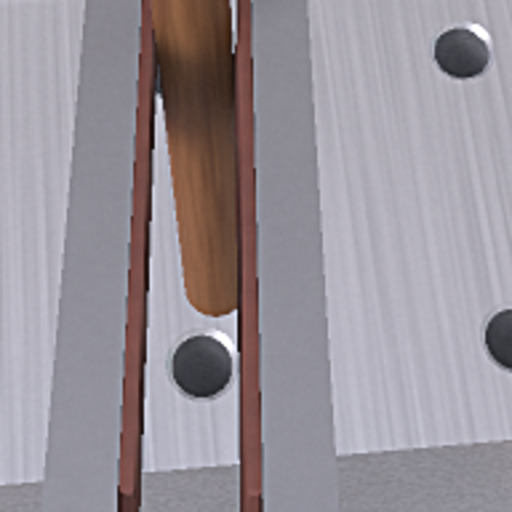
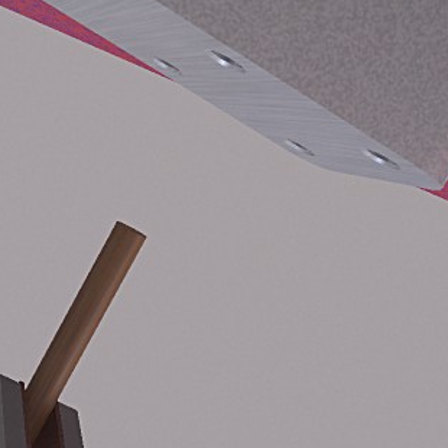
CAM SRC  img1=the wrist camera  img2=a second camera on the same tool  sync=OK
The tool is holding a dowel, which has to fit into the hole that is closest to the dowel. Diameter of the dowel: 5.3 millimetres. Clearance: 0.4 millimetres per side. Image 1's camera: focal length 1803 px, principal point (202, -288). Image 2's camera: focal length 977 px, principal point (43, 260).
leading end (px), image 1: (216, 286)
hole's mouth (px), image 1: (202, 364)
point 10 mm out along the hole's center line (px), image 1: (203, 331)
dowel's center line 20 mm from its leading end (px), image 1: (206, 175)
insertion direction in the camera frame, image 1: [-0.01, 0.60, 0.80]
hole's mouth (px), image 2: (225, 61)
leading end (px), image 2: (131, 229)
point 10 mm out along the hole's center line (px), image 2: (193, 117)
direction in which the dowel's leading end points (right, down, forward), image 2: [0.46, -0.87, -0.16]
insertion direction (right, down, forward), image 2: [0.49, -0.87, -0.07]
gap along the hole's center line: 30.1 mm
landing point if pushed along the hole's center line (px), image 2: (228, 58)
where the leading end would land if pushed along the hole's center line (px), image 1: (211, 392)

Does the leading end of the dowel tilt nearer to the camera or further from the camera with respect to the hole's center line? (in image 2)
nearer

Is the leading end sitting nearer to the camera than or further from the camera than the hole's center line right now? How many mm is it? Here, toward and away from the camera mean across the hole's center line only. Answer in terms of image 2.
nearer, 2.8 mm

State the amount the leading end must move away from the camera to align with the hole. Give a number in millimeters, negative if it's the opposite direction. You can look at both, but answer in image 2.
2.8

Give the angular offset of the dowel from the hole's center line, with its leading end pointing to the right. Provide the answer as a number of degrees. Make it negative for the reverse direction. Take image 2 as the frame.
-1

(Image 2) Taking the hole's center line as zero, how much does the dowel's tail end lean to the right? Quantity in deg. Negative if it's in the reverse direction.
1

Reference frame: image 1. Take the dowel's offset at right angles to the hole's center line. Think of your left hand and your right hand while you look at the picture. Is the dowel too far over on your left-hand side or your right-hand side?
It's too far over on the right-hand side.

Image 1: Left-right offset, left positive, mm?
-1.0 mm
